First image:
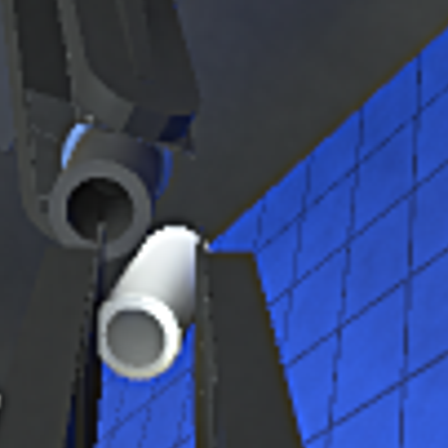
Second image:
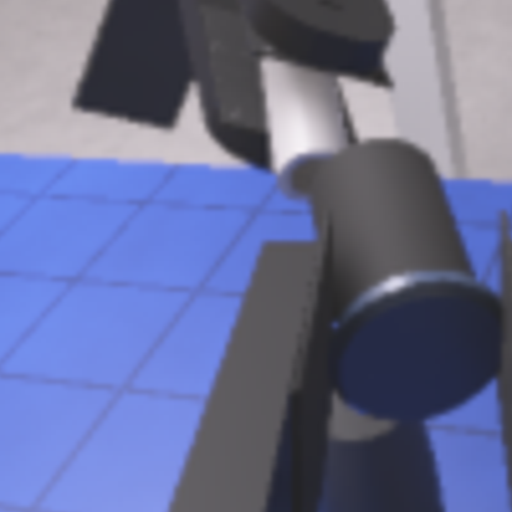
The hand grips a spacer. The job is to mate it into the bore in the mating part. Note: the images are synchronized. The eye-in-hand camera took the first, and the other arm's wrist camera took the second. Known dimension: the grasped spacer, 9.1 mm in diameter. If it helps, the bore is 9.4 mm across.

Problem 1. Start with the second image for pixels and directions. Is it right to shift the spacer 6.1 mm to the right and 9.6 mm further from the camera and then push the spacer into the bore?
Not yet. That move goes the wrong way. Swing the spacer's back end 3.2° to the left and 8.0° further from the camera, pivoting on its leading end. Move the spacer 6.1 mm to the right and 9.6 mm nearer to the camera. Then guide it straight in.
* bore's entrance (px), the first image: (99, 210)
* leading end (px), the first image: (176, 264)
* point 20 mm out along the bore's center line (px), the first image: (79, 268)
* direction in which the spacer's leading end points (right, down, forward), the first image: [0.20, -0.11, 0.97]
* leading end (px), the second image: (314, 177)
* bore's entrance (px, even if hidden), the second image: (374, 192)
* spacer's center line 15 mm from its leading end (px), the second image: (301, 92)
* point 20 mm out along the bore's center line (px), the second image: (344, 86)
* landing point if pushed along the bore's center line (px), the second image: (336, 273)
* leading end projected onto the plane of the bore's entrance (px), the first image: (183, 216)
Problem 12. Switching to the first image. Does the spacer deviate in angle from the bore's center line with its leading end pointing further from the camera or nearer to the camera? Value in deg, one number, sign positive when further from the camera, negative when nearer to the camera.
0.0
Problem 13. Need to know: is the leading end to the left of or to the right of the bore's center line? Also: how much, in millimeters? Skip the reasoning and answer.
right, 11.2 mm
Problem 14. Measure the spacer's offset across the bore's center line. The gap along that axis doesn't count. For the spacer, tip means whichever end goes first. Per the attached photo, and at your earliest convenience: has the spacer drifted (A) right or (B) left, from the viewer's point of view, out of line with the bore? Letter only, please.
A
